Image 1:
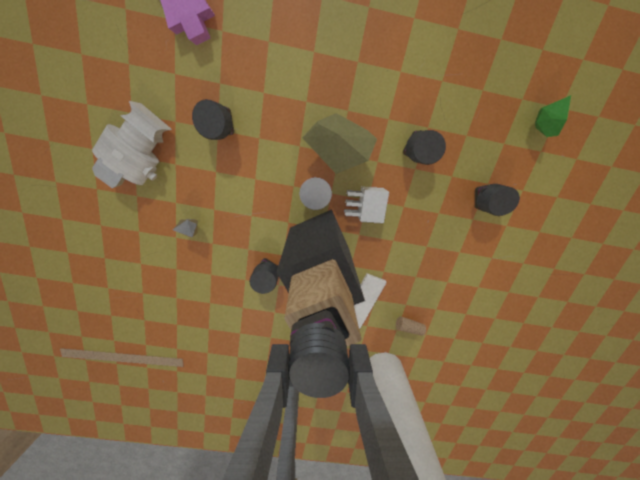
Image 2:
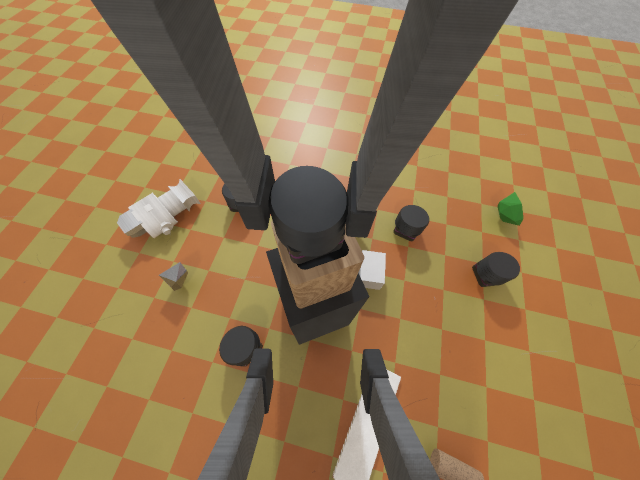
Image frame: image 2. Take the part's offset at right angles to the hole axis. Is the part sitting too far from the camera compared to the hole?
Yes

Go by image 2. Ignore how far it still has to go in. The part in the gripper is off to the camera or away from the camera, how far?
Away from the camera, 1.1 mm.

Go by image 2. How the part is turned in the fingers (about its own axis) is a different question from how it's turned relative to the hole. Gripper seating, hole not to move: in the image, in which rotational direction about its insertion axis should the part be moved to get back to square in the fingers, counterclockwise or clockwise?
Clockwise

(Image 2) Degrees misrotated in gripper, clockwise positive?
-26°

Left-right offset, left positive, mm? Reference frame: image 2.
3.6 mm

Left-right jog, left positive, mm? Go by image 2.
-3.6 mm

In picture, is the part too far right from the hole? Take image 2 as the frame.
No
